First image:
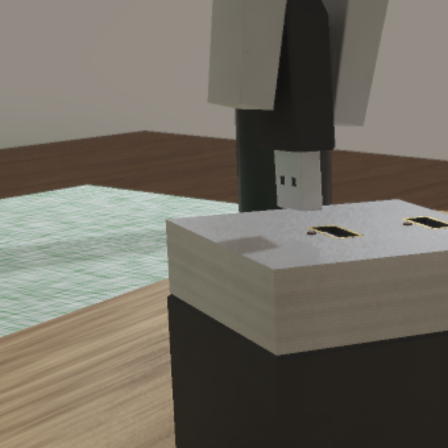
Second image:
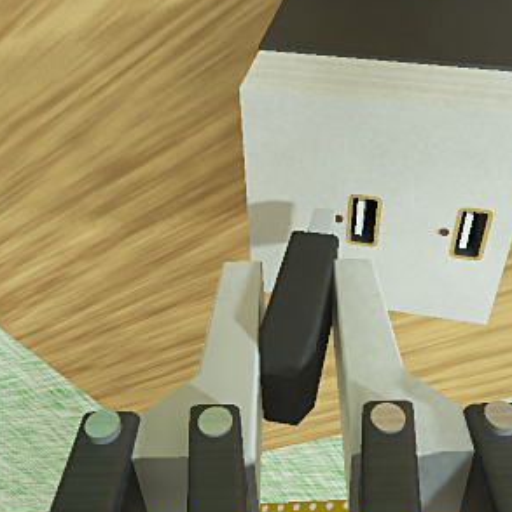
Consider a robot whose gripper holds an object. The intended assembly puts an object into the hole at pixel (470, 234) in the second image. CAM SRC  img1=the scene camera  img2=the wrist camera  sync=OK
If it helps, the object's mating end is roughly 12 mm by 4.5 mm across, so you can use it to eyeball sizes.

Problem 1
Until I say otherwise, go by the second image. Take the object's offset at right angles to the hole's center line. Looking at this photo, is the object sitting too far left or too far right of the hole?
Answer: It's sitting too far left.

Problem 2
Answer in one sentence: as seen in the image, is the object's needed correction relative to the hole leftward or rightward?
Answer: Its needed correction is rightward.

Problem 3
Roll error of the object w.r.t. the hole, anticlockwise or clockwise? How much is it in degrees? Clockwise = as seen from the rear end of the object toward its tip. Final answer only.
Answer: anticlockwise, 2 deg

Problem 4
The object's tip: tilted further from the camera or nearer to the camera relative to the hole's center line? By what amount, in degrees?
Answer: further, 4 deg

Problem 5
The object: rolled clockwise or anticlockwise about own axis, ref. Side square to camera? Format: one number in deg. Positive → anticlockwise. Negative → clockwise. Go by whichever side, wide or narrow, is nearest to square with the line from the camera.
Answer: 11

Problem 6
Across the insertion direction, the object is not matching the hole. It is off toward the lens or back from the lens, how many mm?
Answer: Toward the lens, 1.2 mm.

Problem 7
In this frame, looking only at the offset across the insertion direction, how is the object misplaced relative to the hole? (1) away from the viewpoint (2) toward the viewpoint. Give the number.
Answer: 2
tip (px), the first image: [299, 208]
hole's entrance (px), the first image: [429, 222]
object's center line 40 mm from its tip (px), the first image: [287, 5]
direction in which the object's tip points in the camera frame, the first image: [0.02, 0.97, 0.24]
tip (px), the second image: [324, 230]
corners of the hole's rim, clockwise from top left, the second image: [462, 210], [489, 213], [477, 257], [453, 254]
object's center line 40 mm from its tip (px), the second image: [285, 379]
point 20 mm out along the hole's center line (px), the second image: [471, 305]
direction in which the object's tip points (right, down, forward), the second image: [0.20, -0.59, 0.78]
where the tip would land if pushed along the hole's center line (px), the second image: [328, 214]
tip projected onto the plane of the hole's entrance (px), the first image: [300, 234]

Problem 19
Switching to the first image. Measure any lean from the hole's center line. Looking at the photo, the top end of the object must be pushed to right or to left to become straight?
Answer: right

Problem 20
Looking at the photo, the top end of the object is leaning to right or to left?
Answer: left
